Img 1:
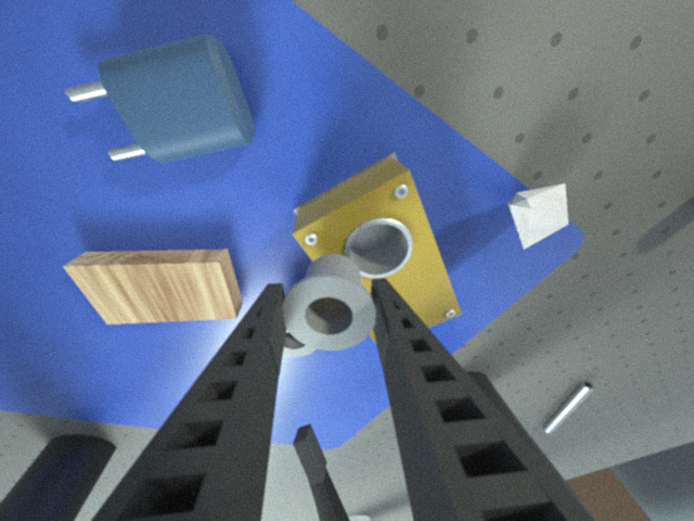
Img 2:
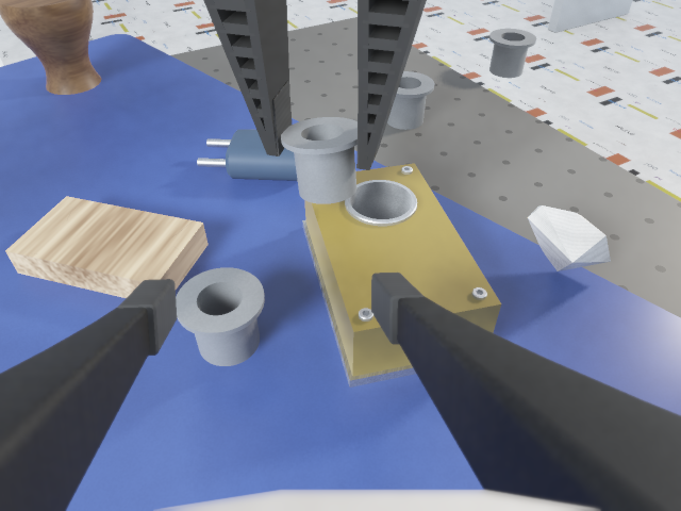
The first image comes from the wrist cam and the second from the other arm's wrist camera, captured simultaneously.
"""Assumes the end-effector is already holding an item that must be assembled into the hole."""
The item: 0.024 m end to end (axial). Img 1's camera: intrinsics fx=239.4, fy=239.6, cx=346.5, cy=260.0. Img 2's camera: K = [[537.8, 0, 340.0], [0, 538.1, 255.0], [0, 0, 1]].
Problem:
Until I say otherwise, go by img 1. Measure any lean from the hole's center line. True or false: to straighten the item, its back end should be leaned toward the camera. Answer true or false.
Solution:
false
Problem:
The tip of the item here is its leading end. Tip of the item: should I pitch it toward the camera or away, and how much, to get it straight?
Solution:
Toward, 8°
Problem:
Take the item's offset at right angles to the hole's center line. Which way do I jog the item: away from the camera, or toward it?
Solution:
toward
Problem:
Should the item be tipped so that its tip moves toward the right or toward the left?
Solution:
Its tip should move toward the left.
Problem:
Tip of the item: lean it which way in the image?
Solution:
Left
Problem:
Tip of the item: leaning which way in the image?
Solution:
Right
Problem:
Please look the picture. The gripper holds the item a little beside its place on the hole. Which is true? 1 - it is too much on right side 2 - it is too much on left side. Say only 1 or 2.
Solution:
2
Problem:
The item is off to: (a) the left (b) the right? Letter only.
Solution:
a
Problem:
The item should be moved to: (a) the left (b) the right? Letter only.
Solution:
b
